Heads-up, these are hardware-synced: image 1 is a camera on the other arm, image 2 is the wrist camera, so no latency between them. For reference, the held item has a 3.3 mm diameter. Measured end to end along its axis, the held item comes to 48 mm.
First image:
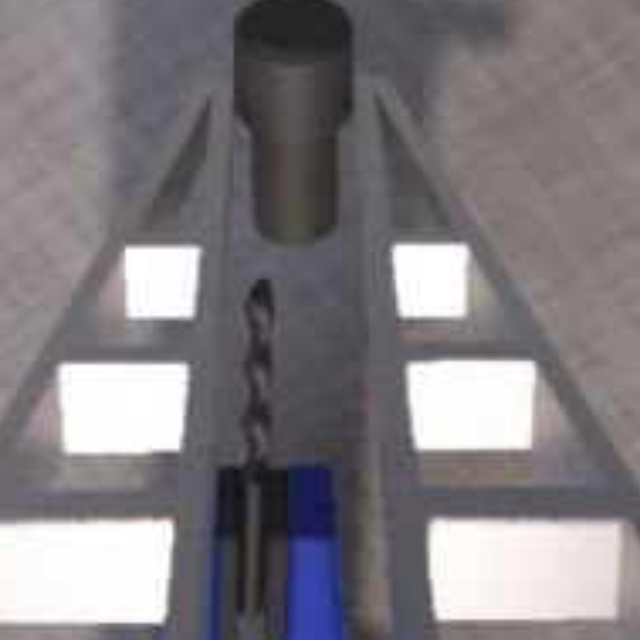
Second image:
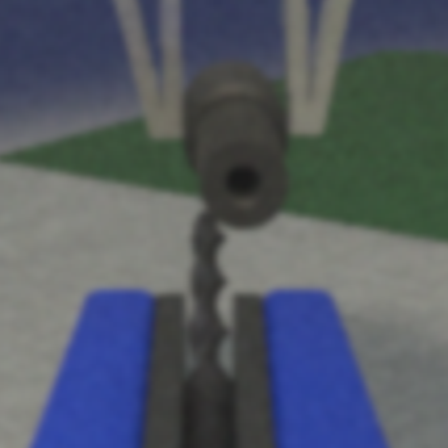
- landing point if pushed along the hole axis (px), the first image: (258, 215)
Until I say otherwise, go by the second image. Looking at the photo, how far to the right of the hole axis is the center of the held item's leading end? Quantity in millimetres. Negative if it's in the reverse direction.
-3.9
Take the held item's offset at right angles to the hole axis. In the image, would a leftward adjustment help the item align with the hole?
No
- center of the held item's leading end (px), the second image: (209, 225)
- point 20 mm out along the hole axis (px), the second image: (259, 274)
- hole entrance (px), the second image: (244, 185)
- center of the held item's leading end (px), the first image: (259, 288)
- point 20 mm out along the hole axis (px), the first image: (296, 362)
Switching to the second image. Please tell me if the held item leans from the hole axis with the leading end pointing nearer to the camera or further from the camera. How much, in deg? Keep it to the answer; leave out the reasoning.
nearer, 0.6 degrees
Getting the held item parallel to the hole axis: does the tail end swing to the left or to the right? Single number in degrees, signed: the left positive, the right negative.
-2.4
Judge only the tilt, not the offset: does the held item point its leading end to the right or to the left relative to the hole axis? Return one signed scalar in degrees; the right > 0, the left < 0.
+2.4
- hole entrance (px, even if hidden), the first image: (295, 214)
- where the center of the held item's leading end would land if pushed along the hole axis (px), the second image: (205, 185)
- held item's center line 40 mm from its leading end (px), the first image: (251, 555)
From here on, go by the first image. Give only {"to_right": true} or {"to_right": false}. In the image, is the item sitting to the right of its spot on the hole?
{"to_right": false}
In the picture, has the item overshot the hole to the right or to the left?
It has overshot to the left.
